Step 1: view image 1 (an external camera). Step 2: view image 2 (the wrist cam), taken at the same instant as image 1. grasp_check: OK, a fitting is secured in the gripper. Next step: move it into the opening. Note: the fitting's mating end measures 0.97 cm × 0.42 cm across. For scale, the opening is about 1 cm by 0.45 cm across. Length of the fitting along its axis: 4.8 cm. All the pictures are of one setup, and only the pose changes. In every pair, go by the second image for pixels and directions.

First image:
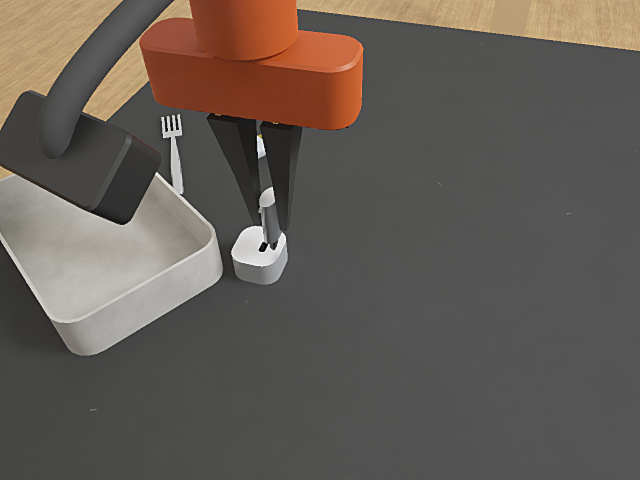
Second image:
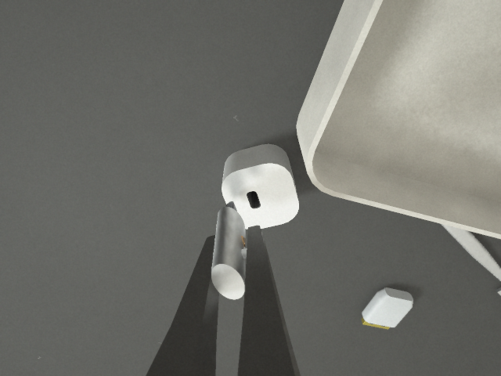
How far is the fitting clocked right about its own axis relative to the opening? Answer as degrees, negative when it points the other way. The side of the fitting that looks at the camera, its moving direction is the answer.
0

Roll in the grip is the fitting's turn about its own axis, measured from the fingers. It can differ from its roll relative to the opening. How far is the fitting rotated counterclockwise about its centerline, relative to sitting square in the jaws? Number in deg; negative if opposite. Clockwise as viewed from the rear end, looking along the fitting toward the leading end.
0

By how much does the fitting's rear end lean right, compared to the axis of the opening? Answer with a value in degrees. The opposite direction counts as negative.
0

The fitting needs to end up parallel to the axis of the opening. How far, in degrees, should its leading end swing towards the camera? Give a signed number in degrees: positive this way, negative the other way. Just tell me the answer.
-1

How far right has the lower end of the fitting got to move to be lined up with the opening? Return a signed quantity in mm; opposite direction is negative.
10.6

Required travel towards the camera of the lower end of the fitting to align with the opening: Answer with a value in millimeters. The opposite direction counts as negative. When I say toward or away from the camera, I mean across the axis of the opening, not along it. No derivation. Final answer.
0.4

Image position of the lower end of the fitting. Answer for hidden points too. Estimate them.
[232, 205]

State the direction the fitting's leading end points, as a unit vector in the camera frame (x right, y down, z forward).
[-0.01, -0.57, 0.82]

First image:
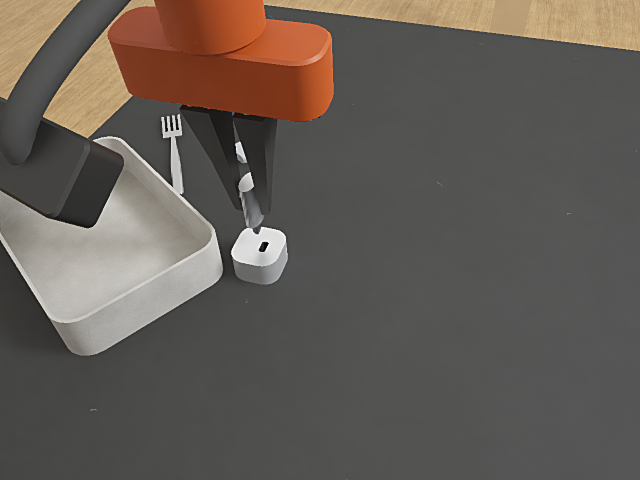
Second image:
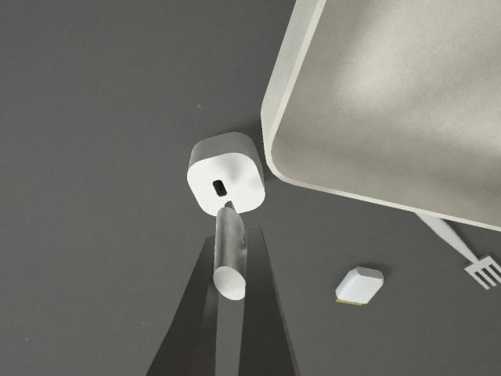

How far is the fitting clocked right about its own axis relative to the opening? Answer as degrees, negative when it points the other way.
0

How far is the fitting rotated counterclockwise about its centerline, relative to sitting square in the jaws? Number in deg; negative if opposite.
0

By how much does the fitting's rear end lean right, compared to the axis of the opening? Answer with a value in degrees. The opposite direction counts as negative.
1

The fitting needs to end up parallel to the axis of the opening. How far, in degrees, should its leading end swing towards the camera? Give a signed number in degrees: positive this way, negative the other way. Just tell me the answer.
2

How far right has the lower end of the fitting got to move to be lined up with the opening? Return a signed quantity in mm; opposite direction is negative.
-6.0

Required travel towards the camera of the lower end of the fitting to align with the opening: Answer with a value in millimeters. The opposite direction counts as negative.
2.0

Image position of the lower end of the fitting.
[230, 205]

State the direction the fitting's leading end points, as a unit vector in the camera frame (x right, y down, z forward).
[-0.04, -0.59, 0.80]

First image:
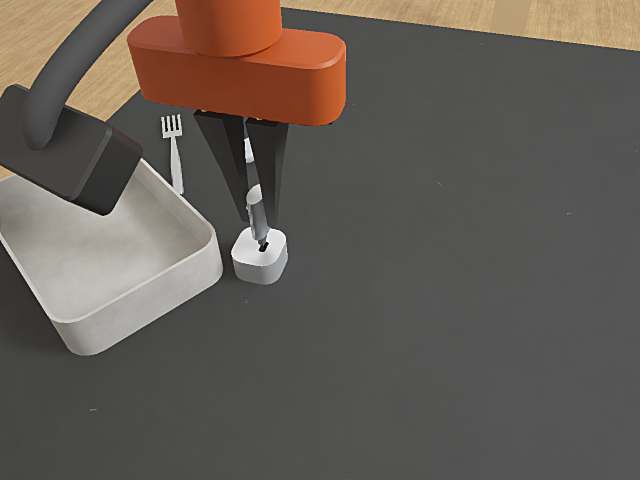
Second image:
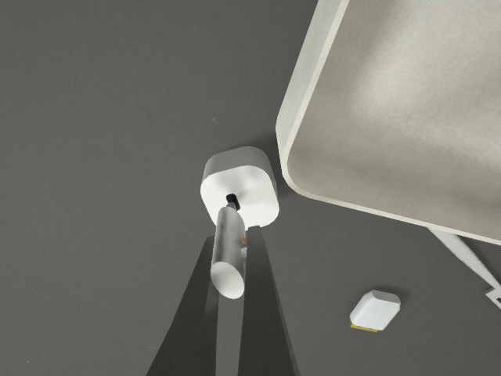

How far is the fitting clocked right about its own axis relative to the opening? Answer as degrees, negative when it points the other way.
0

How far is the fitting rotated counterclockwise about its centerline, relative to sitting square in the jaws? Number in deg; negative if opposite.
0

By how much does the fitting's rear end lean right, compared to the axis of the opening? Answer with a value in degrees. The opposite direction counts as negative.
0

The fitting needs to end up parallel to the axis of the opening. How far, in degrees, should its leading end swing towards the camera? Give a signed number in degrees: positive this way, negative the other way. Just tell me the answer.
0

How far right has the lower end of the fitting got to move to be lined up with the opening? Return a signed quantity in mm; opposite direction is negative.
0.0

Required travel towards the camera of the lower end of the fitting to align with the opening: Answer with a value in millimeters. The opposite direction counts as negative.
0.0

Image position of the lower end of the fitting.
[232, 206]

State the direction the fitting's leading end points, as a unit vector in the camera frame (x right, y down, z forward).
[0.00, -0.55, 0.84]

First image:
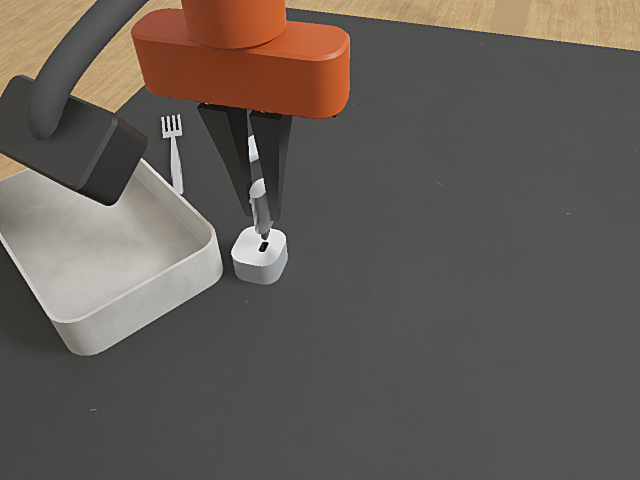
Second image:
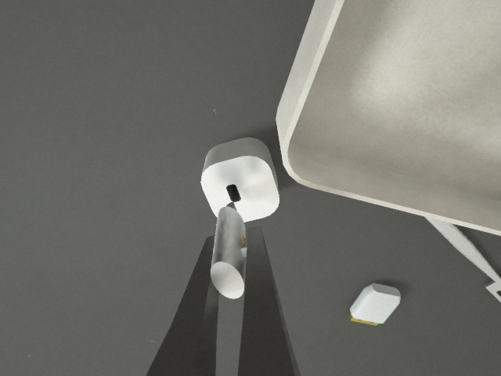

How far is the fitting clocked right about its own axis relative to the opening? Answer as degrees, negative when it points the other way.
0

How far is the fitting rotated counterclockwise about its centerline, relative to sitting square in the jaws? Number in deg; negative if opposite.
0

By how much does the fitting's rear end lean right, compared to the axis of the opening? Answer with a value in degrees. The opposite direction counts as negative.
0

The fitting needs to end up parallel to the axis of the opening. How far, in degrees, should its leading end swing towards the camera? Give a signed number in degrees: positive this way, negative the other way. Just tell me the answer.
0

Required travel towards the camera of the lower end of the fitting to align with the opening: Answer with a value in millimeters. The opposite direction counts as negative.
3.8

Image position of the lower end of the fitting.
[232, 206]

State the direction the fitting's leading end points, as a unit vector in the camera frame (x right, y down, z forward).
[0.00, -0.55, 0.84]

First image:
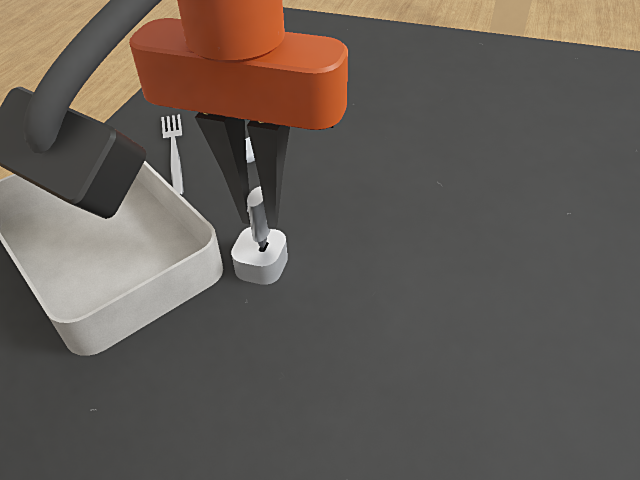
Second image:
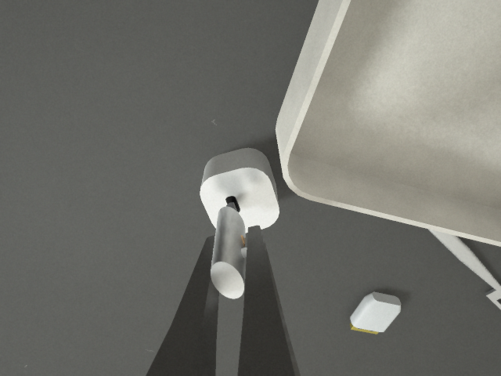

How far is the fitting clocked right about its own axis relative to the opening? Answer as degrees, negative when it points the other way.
0

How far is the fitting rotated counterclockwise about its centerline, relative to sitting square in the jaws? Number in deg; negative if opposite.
0

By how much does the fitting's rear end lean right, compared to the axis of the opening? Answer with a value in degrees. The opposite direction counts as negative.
0

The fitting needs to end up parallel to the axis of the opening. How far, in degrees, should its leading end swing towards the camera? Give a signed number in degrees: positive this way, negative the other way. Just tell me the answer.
0

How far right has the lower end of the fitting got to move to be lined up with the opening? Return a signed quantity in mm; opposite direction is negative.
0.0

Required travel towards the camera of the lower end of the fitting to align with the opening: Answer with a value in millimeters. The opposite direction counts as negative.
-0.1

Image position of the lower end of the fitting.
[232, 206]

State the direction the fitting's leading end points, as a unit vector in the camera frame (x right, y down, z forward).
[0.00, -0.55, 0.84]

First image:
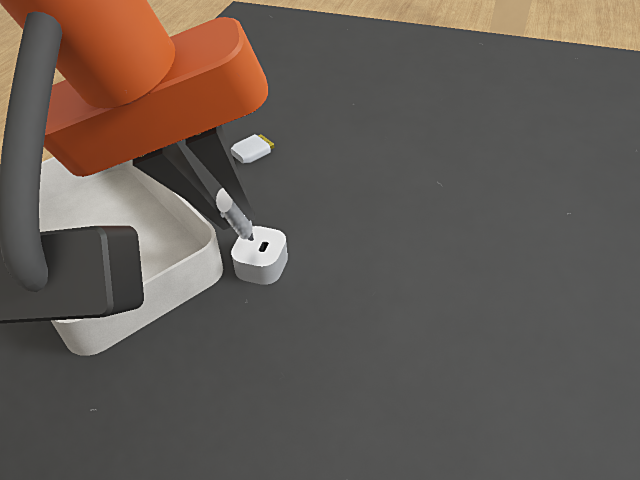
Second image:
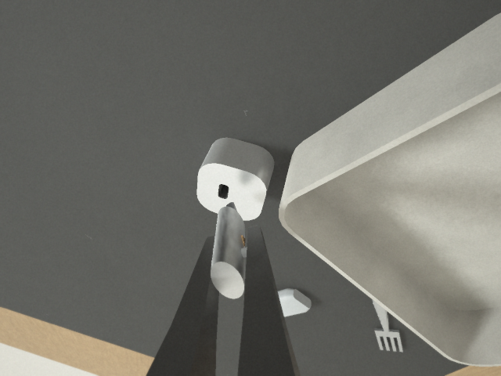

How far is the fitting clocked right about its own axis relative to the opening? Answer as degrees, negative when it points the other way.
-27

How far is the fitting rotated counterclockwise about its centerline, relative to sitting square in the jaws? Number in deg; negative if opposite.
0

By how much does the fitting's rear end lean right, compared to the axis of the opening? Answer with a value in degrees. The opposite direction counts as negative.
9

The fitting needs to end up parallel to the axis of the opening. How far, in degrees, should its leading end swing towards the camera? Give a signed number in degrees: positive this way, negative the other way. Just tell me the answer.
17

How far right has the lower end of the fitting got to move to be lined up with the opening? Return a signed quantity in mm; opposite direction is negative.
-7.3

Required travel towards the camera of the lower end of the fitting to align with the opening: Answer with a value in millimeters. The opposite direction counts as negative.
-2.4

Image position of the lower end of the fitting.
[232, 206]

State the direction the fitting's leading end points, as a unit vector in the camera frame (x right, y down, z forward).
[0.00, -0.55, 0.84]
